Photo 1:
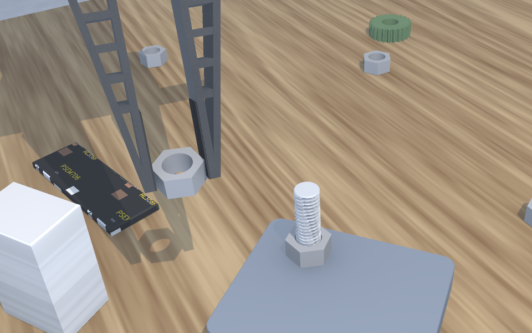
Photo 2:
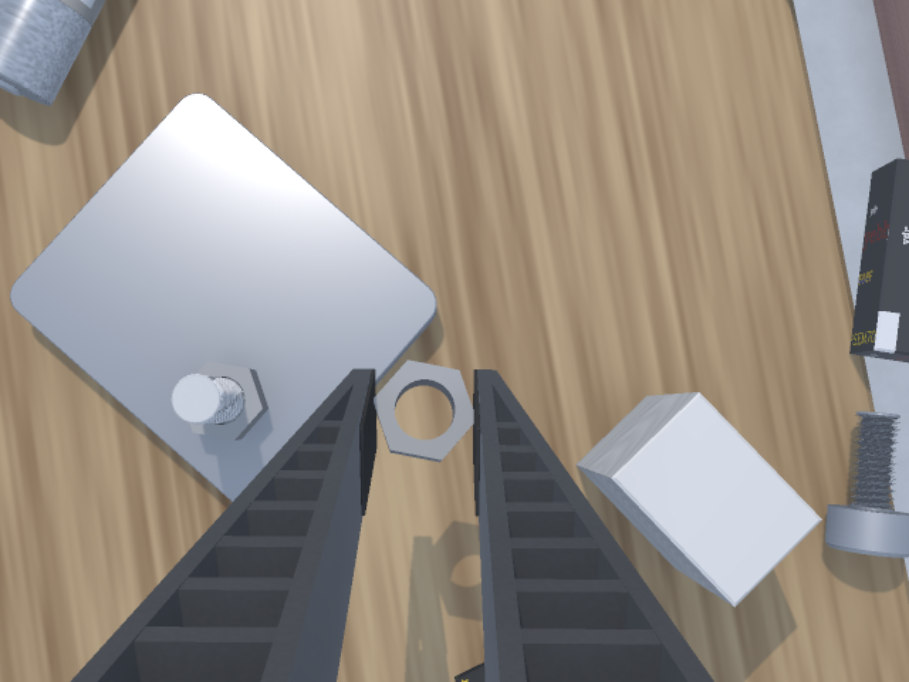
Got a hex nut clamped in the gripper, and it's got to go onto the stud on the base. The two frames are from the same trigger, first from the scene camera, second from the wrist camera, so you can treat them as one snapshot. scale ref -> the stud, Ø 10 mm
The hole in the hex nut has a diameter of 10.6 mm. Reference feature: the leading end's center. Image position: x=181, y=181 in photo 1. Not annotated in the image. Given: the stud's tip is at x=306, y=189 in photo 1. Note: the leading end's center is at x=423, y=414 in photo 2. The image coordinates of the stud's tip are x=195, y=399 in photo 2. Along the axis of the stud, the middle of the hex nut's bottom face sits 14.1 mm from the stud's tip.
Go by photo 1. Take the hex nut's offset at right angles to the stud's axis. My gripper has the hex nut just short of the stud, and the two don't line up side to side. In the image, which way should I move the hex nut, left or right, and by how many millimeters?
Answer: Right, 44 mm
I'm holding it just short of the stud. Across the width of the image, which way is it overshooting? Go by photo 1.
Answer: To the left.
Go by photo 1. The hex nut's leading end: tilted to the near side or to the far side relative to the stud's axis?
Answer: far side
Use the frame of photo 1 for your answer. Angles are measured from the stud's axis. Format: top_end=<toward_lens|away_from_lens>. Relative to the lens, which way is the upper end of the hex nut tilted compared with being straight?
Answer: top_end=toward_lens
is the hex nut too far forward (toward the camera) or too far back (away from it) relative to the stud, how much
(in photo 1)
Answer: too far forward, 7 mm
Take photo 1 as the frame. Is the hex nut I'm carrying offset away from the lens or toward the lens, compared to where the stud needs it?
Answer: It's offset toward the lens.
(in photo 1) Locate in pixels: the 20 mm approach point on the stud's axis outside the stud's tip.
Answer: x=305, y=144
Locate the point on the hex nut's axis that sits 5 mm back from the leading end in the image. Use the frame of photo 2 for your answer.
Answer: x=424, y=411
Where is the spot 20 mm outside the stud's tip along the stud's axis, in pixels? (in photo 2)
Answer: x=168, y=397
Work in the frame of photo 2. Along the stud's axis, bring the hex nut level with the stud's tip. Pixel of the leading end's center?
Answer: x=424, y=414
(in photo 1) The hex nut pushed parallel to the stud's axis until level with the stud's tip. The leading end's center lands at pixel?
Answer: x=186, y=213
